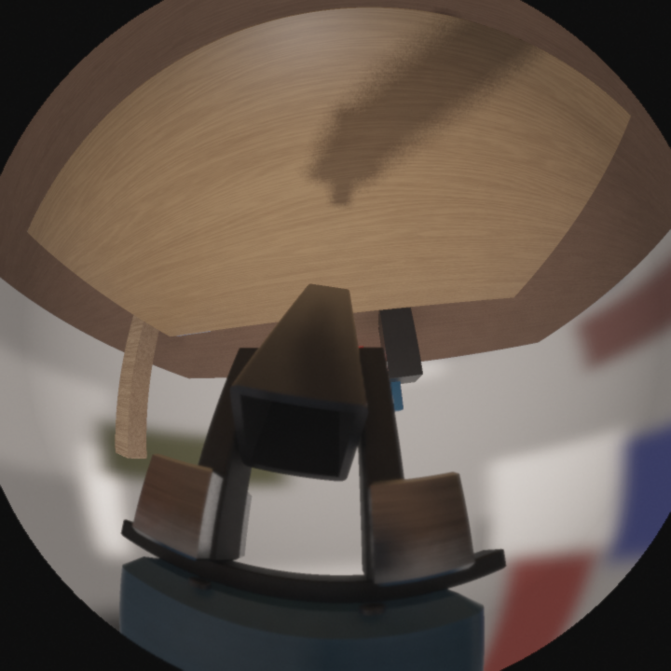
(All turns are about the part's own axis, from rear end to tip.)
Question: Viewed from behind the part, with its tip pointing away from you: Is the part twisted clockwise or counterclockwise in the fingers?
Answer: clockwise
